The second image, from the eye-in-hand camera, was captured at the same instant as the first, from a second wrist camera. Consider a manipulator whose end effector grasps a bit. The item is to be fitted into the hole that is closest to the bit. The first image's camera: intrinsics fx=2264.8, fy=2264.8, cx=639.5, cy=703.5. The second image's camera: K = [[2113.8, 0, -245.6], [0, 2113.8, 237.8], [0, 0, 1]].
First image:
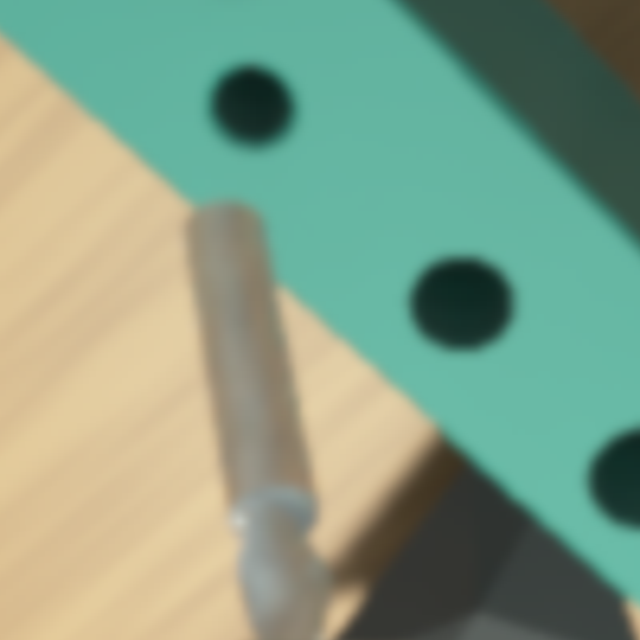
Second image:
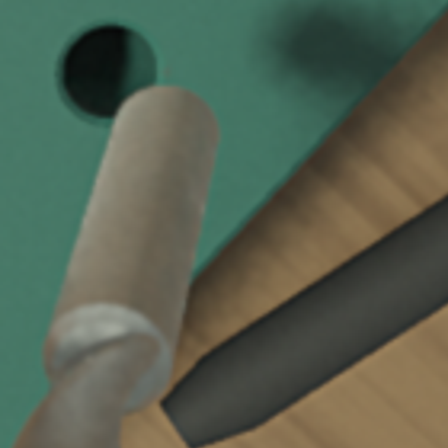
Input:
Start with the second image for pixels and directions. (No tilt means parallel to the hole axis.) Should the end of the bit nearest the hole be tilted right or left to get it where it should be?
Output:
left
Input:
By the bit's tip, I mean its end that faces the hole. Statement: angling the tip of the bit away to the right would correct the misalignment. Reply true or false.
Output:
false
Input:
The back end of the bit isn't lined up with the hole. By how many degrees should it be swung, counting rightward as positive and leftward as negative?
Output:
+15°
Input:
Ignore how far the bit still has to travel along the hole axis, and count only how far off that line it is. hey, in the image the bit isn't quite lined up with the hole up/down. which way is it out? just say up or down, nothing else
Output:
up
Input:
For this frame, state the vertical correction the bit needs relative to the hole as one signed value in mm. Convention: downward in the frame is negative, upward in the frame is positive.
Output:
-1.0 mm
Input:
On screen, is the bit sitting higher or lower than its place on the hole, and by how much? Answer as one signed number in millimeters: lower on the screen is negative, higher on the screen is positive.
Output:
+1.0 mm
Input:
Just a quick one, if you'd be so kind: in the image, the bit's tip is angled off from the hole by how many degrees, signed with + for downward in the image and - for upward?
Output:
-11°
